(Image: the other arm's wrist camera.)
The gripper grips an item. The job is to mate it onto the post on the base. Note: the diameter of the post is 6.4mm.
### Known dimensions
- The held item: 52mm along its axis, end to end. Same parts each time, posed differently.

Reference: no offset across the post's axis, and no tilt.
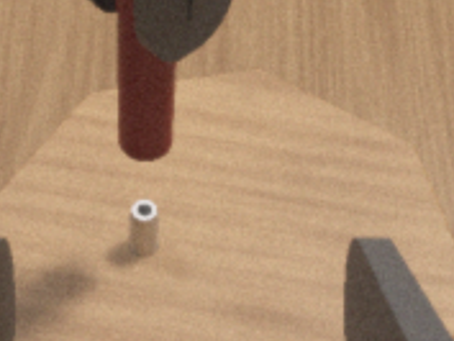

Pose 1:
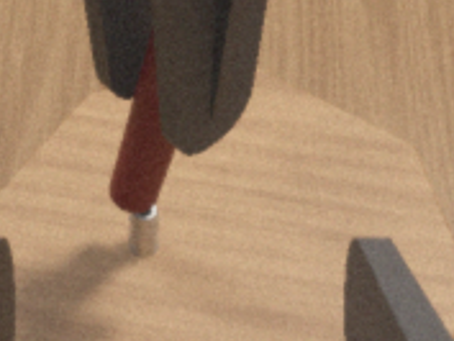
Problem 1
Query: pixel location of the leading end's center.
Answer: x=133, y=192

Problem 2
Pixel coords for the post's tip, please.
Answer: x=144, y=209

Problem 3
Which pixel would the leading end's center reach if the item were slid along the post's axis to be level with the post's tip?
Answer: x=133, y=208

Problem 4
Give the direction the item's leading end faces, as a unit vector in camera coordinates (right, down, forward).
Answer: [-0.20, 0.43, 0.88]

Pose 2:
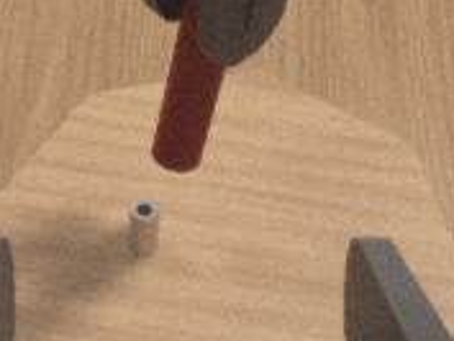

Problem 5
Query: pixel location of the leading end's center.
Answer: x=175, y=156

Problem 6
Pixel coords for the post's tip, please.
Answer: x=144, y=209

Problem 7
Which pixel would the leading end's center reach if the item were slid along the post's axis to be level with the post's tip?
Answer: x=174, y=188

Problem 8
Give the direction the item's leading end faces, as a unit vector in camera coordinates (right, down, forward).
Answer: [-0.19, 0.65, 0.73]

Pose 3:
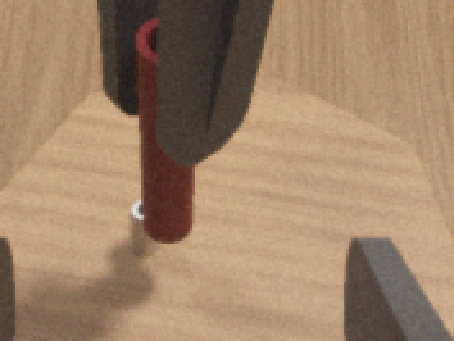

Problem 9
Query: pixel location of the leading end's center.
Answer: x=167, y=223

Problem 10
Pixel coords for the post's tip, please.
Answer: x=144, y=209

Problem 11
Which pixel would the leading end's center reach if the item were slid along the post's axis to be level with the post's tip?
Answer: x=167, y=232

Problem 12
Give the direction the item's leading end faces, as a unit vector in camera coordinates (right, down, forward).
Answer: [-0.01, 0.51, 0.86]

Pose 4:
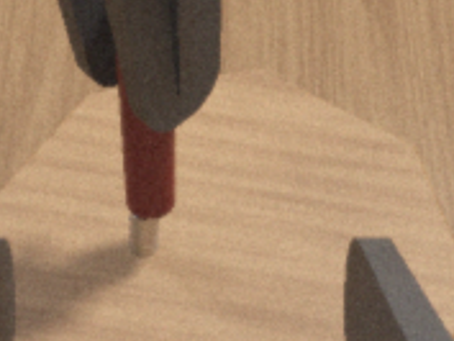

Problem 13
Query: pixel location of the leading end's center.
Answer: x=150, y=200

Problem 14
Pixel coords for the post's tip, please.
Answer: x=144, y=209

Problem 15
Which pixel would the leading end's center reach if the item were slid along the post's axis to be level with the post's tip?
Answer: x=150, y=210

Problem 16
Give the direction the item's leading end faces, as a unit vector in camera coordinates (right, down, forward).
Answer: [0.00, 0.57, 0.82]

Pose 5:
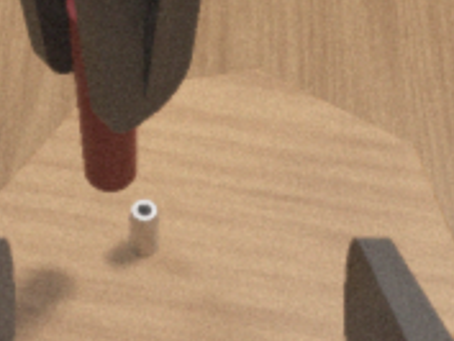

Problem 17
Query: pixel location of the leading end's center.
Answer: x=110, y=169

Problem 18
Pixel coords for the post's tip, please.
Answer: x=144, y=209

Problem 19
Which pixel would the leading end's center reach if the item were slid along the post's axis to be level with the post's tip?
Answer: x=112, y=219

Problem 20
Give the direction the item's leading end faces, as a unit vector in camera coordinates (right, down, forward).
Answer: [-0.04, 0.36, 0.93]

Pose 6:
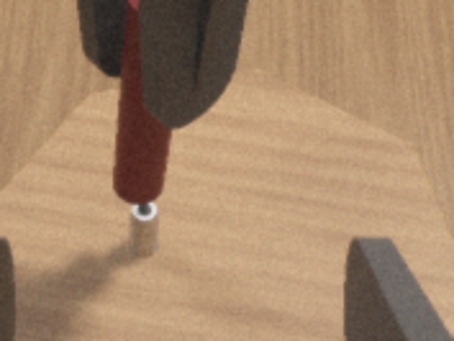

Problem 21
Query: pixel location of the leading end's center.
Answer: x=138, y=184

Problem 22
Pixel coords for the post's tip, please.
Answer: x=144, y=209

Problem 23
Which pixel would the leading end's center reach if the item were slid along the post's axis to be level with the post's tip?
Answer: x=137, y=214

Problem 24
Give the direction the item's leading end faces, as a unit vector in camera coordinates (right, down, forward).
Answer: [-0.10, 0.48, 0.87]
